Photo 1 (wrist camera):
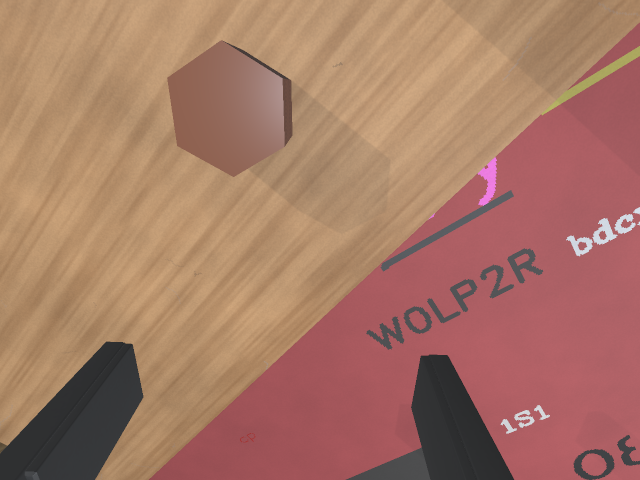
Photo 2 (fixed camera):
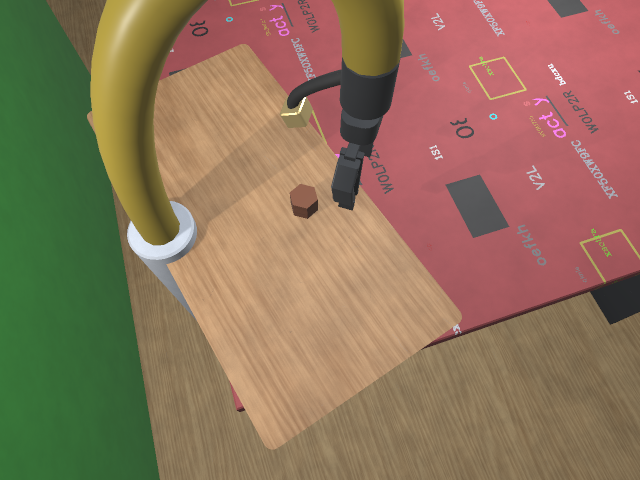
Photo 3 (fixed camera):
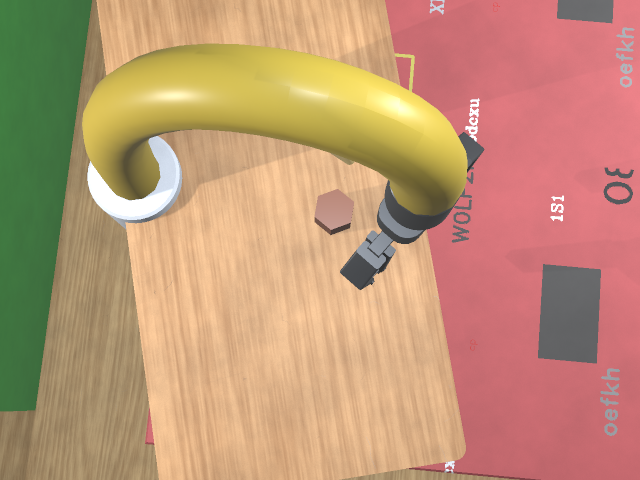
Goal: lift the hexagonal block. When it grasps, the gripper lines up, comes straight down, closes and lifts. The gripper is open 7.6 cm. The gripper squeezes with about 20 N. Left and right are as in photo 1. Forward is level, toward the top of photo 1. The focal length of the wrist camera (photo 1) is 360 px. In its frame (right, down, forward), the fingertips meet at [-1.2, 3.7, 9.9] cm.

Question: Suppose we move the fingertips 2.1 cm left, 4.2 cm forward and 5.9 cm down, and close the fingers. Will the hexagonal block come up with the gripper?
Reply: No.

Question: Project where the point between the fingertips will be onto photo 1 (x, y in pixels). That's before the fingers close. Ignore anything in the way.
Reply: [235, 176]
